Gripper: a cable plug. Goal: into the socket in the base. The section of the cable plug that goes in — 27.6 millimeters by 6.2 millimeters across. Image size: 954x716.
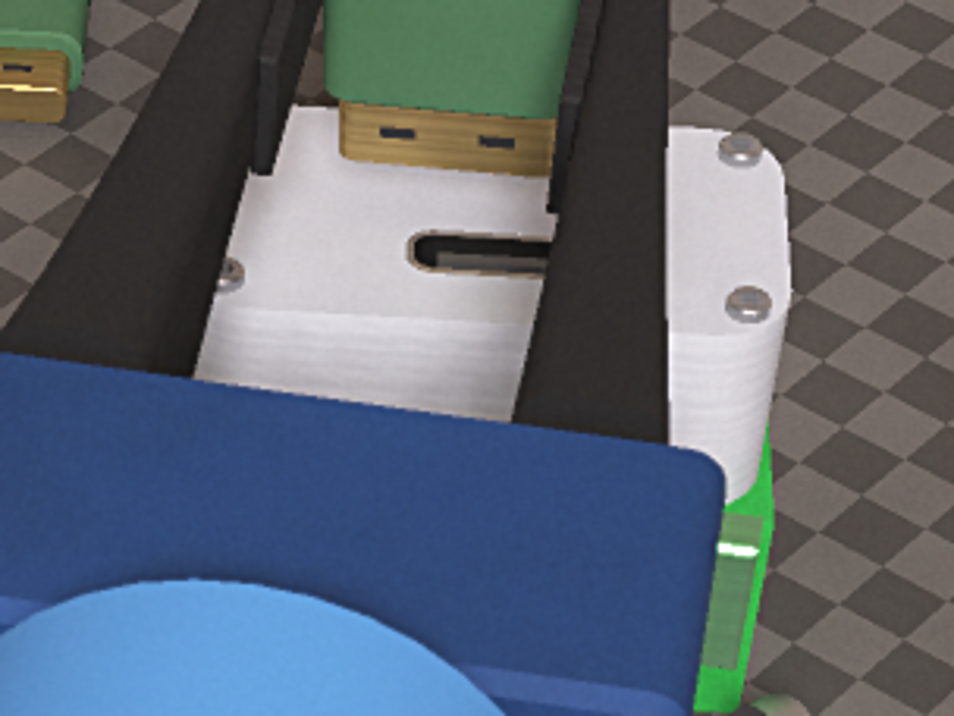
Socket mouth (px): (527, 256)
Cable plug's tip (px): (449, 154)
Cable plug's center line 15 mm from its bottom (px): (453, 54)
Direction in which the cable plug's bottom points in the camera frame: [0.05, 0.60, 0.80]
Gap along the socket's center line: 7.8 mm
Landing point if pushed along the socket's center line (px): (444, 207)
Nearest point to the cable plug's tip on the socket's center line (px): (534, 203)
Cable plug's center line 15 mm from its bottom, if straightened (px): (460, 49)
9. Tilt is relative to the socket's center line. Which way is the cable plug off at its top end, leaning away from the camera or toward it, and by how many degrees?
Toward the camera, 4°
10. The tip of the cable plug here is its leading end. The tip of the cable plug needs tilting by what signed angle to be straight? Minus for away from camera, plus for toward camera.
+4°
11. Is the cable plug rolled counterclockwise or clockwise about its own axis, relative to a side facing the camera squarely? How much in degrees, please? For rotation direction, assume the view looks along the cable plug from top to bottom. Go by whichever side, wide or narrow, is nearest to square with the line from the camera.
7° clockwise
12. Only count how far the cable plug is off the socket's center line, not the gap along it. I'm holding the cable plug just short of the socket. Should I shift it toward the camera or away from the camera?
I should shift it toward the camera.
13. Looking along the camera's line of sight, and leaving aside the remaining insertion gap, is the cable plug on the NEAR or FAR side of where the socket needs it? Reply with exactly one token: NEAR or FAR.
FAR
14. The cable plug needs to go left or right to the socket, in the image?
Right
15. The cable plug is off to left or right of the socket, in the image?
Left
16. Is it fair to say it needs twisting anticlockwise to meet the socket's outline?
Yes
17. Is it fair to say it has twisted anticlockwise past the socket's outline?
No
